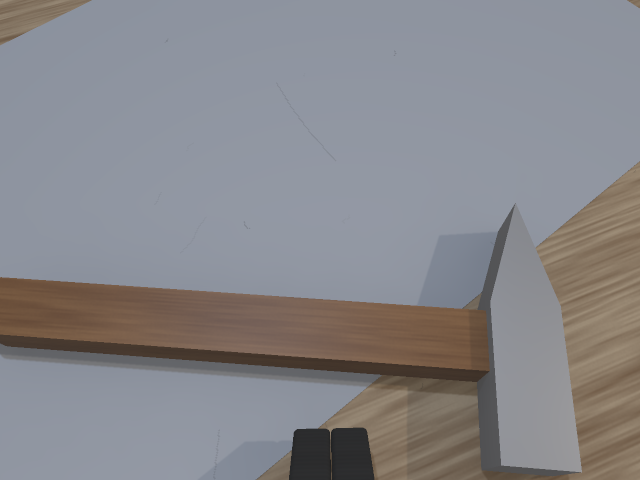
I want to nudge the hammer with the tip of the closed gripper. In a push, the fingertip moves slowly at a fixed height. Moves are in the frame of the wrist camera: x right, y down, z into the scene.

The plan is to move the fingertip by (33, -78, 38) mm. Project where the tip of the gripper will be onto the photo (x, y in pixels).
(417, 201)

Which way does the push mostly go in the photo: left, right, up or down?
up

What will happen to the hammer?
It slides, and turns clockwise by about 70° (seen from above).
